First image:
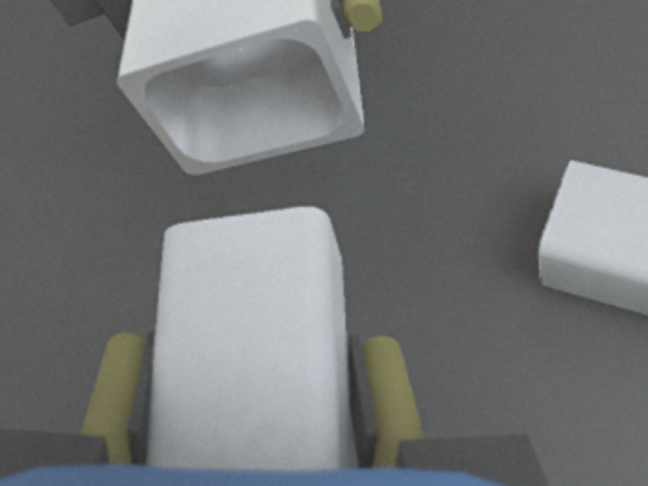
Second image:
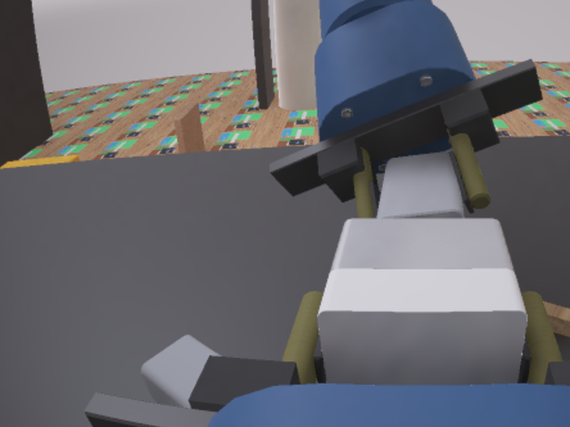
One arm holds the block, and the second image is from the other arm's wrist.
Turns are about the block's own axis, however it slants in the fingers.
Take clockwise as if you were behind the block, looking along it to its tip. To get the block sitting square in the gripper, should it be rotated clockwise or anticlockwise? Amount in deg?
15° clockwise

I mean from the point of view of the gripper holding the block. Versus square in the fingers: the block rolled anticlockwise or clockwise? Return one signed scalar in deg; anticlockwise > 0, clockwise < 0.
+15

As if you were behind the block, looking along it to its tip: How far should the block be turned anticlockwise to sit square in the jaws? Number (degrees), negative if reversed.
-15

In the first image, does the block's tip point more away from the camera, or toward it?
Away
